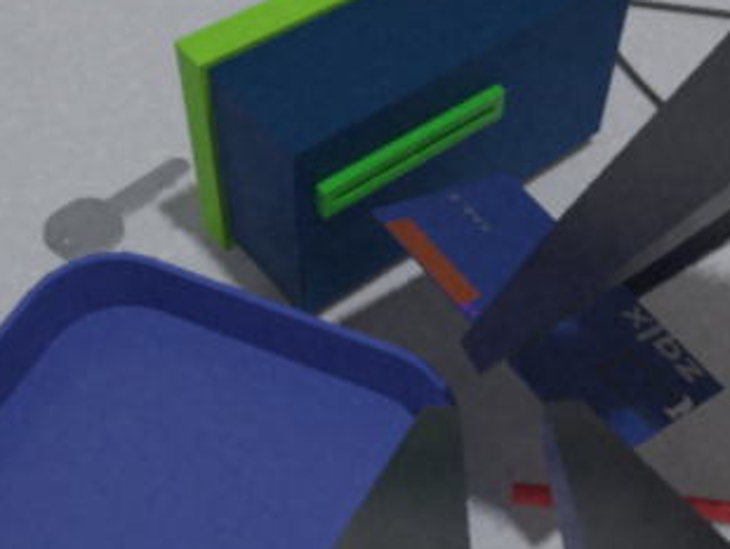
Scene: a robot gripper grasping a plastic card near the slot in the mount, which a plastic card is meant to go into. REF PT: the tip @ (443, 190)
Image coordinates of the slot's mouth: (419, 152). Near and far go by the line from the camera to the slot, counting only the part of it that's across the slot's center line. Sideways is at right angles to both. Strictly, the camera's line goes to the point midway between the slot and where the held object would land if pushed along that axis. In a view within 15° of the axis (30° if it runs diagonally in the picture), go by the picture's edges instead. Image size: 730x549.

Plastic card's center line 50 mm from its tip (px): (567, 319)
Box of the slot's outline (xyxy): [336, 105, 494, 202]
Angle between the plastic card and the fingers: 74.6°
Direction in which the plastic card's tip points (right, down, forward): [-0.63, -0.64, 0.43]
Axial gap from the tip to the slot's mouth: 11 mm
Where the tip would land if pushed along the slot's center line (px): (418, 167)
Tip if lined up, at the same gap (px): (444, 175)
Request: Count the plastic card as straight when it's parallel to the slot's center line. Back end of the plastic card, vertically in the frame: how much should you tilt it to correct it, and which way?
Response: 3.5°, up
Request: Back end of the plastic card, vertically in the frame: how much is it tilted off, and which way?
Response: 3.5°, down
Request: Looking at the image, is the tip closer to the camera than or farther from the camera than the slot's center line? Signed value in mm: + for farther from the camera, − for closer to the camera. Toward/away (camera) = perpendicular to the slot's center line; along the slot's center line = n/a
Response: 6
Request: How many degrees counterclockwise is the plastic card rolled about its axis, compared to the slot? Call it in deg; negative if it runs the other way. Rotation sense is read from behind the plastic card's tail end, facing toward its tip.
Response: -21.2
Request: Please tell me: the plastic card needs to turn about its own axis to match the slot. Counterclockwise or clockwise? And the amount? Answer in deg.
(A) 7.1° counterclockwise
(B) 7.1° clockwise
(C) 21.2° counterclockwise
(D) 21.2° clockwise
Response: C
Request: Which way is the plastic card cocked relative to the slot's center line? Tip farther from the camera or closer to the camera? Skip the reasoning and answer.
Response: Closer
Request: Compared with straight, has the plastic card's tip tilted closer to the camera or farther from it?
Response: Closer to the camera.
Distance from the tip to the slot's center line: 6 mm
